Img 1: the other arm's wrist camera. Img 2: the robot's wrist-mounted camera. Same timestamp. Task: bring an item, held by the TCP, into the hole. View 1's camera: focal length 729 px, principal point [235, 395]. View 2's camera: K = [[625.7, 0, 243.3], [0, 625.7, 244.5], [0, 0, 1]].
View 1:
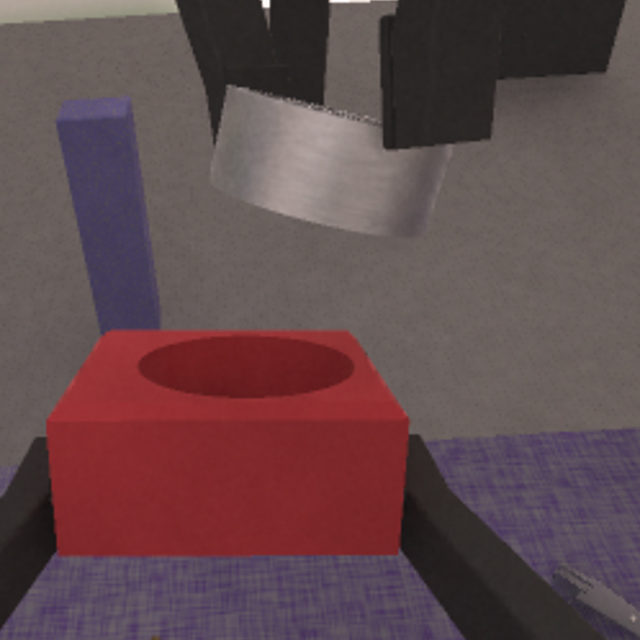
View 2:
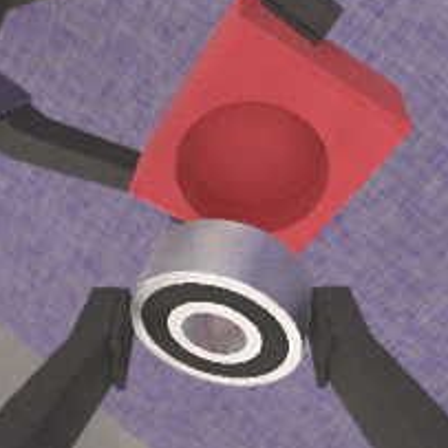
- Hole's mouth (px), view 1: [246, 362]
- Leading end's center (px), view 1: [317, 204]
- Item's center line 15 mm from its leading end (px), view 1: [338, 120]
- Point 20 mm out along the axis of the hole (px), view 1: [246, 258]
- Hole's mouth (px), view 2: [251, 172]
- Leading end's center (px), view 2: [231, 281]
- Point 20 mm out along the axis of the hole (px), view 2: [249, 215]
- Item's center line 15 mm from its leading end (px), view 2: [215, 329]
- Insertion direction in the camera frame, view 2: [0.05, -0.61, 0.79]
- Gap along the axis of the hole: 2.9 cm
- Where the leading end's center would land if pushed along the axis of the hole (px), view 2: [238, 212]
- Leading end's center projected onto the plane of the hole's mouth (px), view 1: [311, 356]
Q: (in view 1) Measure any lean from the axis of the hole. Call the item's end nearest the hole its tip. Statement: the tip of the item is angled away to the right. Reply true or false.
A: false
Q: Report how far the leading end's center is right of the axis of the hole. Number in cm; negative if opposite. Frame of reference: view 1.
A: +1.3
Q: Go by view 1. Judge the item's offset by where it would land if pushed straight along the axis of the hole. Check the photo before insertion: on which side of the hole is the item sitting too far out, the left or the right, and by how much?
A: The right, 13 mm
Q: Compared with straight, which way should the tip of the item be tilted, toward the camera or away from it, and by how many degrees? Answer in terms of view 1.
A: Toward the camera, 4°
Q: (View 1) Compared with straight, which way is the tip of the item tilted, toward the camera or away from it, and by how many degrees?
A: Away from the camera, 4°
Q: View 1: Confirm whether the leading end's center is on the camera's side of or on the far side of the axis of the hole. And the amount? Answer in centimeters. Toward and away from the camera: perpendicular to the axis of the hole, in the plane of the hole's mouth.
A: Far side, 0.5 cm
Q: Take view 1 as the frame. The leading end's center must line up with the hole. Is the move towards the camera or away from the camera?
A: Towards
